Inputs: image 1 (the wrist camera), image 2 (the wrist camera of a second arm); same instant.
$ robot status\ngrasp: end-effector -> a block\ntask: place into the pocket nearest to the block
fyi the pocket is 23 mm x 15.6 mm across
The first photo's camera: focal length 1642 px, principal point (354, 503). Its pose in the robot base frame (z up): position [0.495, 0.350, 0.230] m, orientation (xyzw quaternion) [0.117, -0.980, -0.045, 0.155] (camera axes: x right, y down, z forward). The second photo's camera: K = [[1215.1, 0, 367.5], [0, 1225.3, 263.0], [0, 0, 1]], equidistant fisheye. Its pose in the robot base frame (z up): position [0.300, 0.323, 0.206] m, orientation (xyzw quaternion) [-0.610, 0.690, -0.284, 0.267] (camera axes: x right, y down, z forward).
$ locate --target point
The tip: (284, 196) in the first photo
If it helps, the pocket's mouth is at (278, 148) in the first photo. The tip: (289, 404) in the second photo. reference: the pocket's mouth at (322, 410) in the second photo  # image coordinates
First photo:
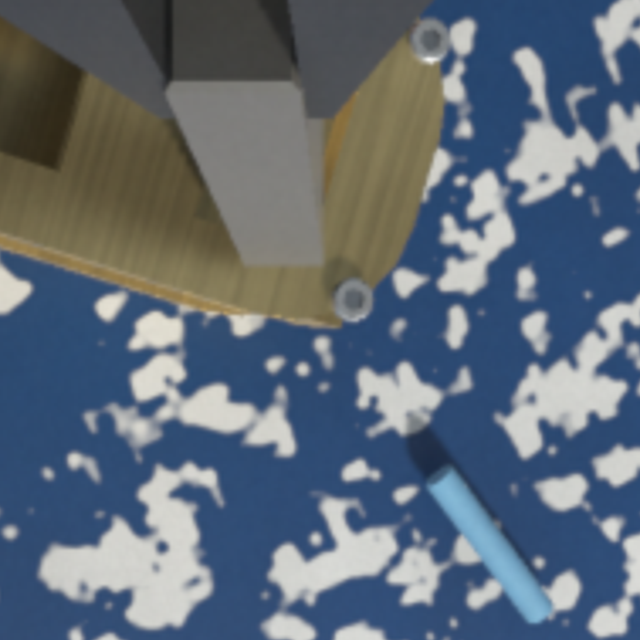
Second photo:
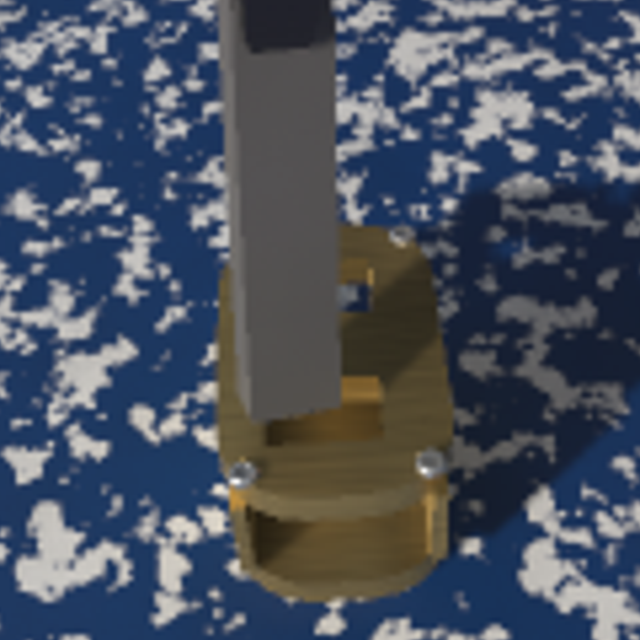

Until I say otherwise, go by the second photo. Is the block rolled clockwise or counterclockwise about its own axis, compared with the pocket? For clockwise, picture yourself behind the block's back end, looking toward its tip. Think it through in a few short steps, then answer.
Across its tip, its midline runs from (248, 412) to (329, 396)
Matched to the pocket, that would run from (247, 405) to (332, 403)
So it's rolled about 16° counterclockwise
Answer: counterclockwise
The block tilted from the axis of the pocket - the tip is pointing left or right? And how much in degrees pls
left, 3°
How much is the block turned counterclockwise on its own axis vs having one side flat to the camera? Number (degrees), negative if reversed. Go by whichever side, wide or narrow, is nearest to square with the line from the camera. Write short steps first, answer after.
Across its tip, its midline runs from (248, 412) to (329, 396)
Square to the camera, that would run from (247, 406) to (332, 402)
So it's rolled about 15° counterclockwise
Answer: 15
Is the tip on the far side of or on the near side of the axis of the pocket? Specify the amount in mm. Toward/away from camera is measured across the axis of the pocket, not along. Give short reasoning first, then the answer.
The second photo: tip at (289, 404), pocket at (322, 410)
The first photo: tip at (284, 196), pocket at (278, 148)
Let g be the gap along the axis, d the offset away from the second photo's camera, and s the offset to the right in the second photo
s ≈ -6.1 mm
In the second photo it looks 1.5 mm out along the axis: 0.63 g + 0.78 d + 0.02 s = 1.5
In the first photo it looks -1.1 mm out along the axis: 0.26 g - 0.81 d + 0.53 s = -1.1
Solving: g = 4.2 mm, d = -1.3 mm
Answer: near side, 1.3 mm
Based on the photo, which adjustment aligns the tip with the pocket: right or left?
right
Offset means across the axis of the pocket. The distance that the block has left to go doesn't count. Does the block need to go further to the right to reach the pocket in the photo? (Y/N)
Y
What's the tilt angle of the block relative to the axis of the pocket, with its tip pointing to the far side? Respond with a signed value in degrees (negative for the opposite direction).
-18
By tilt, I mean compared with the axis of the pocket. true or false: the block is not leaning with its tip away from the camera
true
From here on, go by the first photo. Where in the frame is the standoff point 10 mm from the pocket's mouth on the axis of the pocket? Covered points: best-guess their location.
(298, 142)
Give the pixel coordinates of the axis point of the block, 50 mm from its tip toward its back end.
(261, 98)
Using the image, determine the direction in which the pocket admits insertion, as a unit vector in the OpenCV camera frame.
[-0.29, -0.12, 0.95]
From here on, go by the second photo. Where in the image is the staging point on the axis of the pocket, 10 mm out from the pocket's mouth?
(319, 376)
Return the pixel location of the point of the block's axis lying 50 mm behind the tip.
(279, 152)
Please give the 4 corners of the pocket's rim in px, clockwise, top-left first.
(262, 382), (379, 375), (385, 438), (262, 446)
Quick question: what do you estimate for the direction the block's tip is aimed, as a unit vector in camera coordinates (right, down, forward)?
[0.01, 0.90, 0.43]
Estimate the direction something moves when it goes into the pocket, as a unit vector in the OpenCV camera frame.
[0.02, 0.72, 0.70]
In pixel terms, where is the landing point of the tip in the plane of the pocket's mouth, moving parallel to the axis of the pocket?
(291, 418)
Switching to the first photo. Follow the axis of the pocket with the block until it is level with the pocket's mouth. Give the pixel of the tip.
(275, 198)
